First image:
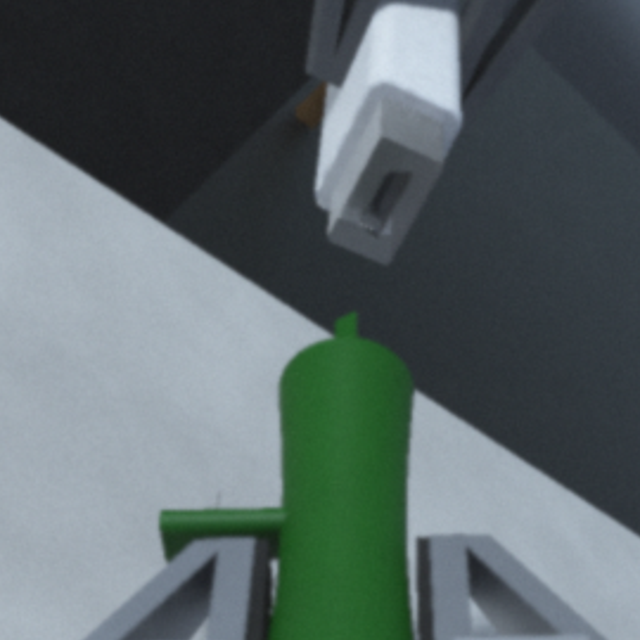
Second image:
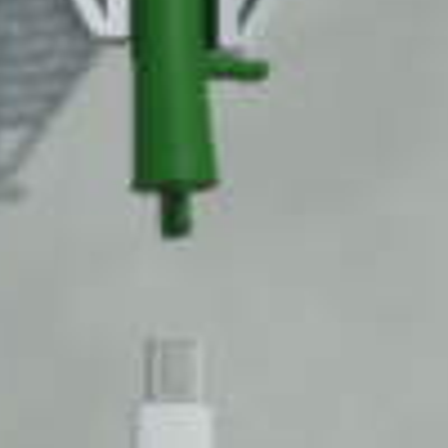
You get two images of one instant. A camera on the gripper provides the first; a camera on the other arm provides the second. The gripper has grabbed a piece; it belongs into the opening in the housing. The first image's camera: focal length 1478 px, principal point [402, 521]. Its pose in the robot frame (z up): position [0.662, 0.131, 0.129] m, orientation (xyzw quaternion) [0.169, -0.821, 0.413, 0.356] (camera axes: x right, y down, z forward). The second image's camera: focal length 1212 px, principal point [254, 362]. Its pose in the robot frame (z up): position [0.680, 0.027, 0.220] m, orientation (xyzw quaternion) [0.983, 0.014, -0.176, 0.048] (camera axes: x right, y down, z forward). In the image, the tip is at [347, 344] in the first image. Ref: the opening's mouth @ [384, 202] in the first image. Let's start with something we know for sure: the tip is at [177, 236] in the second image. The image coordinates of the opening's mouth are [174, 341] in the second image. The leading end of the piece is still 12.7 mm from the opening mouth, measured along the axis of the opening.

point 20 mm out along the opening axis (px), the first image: [377, 341]
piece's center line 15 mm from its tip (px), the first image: [344, 473]
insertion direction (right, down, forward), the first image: [0.02, -0.67, 0.74]
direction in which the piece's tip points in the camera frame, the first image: [-0.02, -0.72, 0.70]
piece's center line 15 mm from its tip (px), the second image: [171, 113]
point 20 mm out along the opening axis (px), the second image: [174, 167]
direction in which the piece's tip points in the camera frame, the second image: [0.05, 1.00, -0.04]
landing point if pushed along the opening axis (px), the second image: [177, 341]
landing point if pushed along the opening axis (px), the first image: [353, 259]
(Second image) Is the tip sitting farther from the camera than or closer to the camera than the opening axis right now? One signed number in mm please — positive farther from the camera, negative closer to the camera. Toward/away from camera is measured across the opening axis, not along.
6.2
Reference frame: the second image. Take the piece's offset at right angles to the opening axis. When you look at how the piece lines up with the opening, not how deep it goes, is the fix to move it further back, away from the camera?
No
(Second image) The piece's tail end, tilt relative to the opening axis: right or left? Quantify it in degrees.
3 deg left
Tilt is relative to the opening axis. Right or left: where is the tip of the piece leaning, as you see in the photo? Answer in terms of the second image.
right
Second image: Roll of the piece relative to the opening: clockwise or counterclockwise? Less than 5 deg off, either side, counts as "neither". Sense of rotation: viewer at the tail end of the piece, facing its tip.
counterclockwise
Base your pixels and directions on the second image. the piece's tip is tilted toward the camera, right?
yes
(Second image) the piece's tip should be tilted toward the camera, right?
no
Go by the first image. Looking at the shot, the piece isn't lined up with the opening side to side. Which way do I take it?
Right
